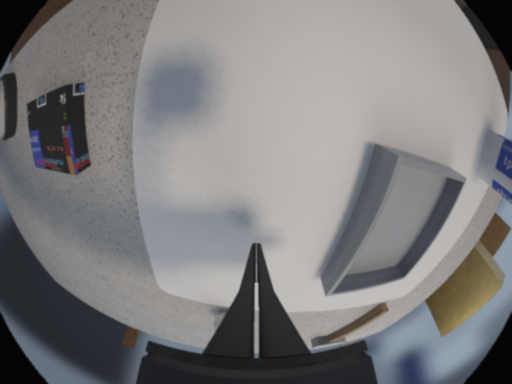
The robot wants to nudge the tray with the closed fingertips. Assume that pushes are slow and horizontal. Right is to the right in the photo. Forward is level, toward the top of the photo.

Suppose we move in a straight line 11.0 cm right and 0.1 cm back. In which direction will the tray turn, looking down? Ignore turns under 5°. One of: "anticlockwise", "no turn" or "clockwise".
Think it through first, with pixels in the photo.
The push goes from [256, 244] to [394, 234].
In the photo, it goes mostly right.
The center of mass is at [397, 231].
The push's line passes through the center of mass.
Pushing right, through the center of mass, slides it with almost no turn.
Answer: no turn

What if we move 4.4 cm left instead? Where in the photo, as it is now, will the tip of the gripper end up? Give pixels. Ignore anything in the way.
[189, 242]
